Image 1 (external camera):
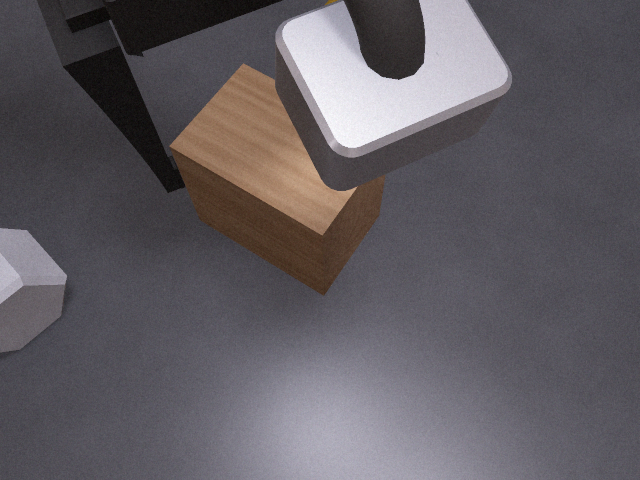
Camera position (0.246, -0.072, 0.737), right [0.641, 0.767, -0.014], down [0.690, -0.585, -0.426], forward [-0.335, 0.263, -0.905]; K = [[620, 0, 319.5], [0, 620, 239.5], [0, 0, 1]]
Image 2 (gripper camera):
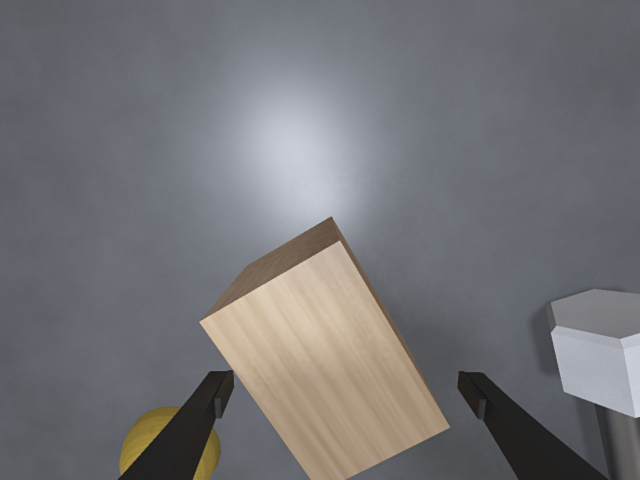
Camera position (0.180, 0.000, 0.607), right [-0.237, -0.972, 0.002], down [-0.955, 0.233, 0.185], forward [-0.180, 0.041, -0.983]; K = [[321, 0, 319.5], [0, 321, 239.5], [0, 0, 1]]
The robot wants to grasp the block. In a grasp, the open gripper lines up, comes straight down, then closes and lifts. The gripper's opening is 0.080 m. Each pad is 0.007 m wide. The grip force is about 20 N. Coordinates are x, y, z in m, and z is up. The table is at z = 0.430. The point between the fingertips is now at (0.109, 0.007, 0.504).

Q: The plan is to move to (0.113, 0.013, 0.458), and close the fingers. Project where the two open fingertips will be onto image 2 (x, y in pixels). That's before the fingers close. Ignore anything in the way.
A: (246, 318) and (406, 319)

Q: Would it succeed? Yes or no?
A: Yes
